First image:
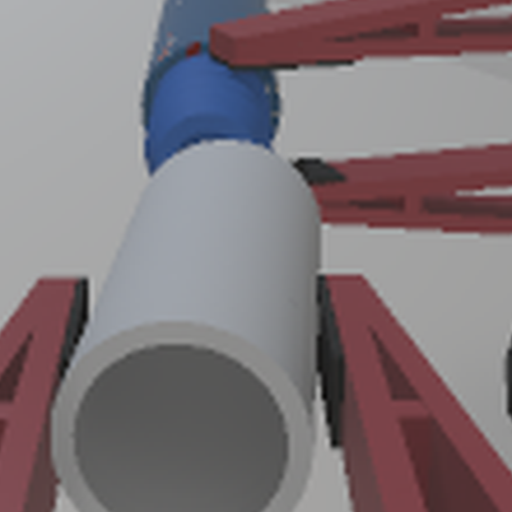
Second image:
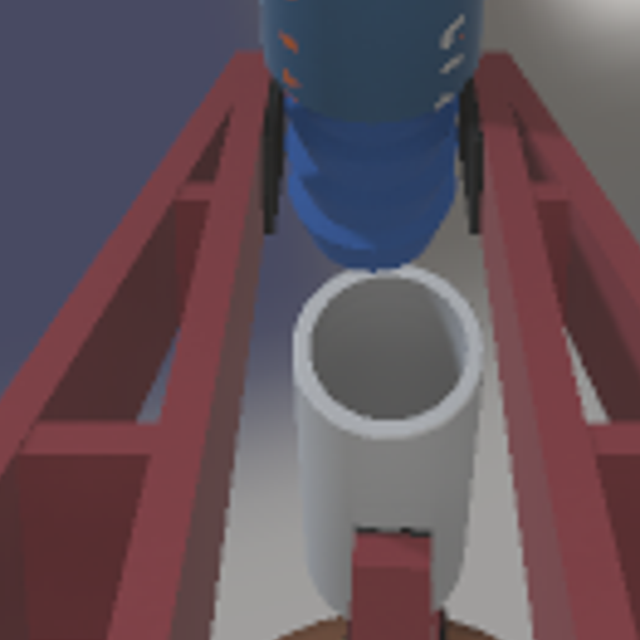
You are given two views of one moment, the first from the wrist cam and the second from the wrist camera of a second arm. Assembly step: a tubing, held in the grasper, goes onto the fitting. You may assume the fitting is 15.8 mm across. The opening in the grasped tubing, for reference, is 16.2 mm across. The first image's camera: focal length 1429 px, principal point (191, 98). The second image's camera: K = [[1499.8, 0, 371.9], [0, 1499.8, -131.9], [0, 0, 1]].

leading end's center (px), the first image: (228, 228)
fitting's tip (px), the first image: (208, 163)
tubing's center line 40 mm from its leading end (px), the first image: (190, 396)
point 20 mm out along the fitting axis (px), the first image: (205, 220)
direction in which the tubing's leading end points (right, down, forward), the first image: [0.10, -0.25, 0.96]
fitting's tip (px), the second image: (372, 219)
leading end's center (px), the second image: (388, 345)
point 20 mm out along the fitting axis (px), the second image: (372, 340)
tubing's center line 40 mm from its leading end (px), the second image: (385, 517)
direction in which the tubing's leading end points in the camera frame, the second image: [0.00, -0.73, -0.68]
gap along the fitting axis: 17 mm
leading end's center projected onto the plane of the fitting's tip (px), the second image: (390, 240)
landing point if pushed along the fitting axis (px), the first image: (228, 178)
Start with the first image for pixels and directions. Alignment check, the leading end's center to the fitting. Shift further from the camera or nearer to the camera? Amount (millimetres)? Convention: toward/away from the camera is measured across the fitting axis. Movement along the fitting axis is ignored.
nearer, 2 mm
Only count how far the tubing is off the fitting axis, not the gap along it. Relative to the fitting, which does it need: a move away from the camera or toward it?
toward
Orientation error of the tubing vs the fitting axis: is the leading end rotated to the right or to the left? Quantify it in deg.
right, 4°
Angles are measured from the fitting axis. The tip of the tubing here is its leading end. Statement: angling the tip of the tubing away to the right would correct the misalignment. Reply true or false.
false
